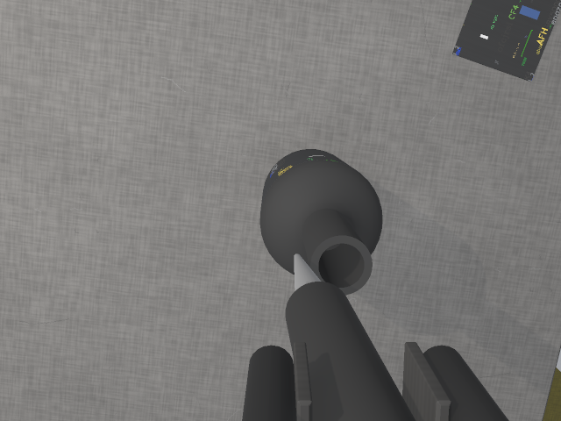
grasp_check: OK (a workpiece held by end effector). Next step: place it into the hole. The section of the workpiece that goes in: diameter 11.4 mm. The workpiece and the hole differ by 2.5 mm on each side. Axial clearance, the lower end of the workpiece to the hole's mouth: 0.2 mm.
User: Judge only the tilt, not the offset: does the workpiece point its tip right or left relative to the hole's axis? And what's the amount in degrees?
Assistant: Left, 3°

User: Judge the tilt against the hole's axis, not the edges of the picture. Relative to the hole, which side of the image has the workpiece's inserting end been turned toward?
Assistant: Left

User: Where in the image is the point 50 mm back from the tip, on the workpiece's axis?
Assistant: (316, 307)

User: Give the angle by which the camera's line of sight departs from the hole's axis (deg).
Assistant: 18°

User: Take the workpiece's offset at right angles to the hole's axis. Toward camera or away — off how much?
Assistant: 8 mm toward the camera.

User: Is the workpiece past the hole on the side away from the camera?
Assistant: No

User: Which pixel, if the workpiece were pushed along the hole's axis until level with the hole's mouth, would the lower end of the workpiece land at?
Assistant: (297, 256)

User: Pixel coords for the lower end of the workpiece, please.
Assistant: (297, 256)

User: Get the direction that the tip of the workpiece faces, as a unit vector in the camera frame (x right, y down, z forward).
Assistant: [-0.07, -0.18, 0.98]

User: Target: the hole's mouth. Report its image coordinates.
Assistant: (341, 265)
